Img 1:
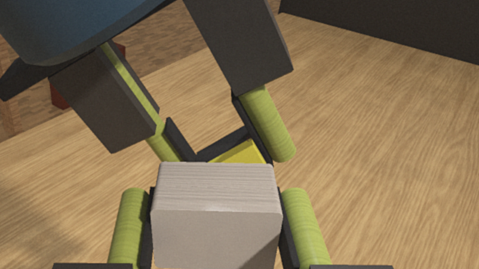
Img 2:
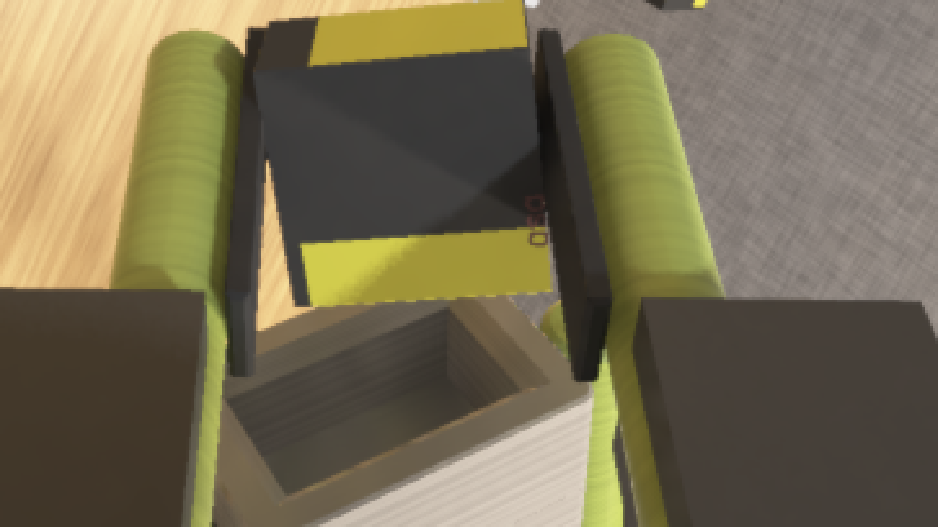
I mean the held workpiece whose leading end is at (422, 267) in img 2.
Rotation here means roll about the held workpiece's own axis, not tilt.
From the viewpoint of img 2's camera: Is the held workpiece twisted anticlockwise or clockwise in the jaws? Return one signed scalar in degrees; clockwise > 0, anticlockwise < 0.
4
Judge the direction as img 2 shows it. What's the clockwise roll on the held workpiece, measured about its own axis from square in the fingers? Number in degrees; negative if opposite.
4
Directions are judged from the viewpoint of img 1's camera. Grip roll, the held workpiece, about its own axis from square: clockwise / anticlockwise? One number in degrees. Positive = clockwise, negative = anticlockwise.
-4
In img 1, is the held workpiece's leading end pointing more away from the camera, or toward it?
toward
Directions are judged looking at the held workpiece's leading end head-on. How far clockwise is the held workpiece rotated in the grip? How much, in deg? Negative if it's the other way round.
-4
